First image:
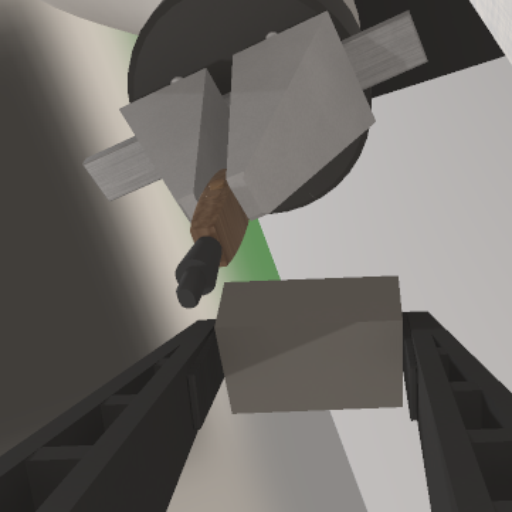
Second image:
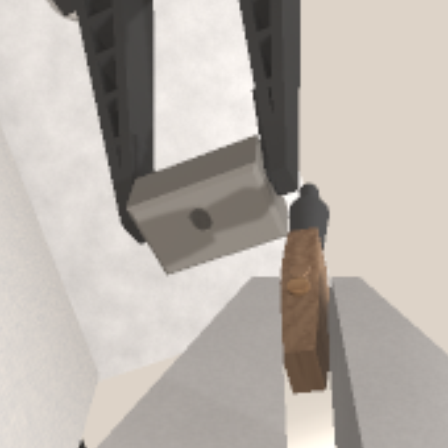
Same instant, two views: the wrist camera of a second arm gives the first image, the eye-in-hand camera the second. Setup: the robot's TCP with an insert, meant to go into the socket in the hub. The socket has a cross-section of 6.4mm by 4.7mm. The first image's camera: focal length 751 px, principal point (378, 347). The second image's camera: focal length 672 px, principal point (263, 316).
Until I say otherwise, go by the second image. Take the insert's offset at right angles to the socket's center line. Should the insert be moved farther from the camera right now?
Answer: Yes
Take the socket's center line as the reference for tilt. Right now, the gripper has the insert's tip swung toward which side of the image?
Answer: Right
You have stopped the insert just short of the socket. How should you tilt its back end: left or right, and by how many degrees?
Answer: Right, 3.0°
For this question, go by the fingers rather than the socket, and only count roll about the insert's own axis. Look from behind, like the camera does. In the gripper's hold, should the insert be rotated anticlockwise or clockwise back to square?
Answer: It should be rotated clockwise by 13.3 degrees.
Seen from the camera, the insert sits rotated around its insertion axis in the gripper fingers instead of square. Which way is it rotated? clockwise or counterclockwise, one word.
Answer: counterclockwise
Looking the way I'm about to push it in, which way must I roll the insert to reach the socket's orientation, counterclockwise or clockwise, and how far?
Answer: Counterclockwise, 8.6°.
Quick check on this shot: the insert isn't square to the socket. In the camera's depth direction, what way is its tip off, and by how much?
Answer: Toward the camera, 3.8°
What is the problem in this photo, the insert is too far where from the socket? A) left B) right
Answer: B
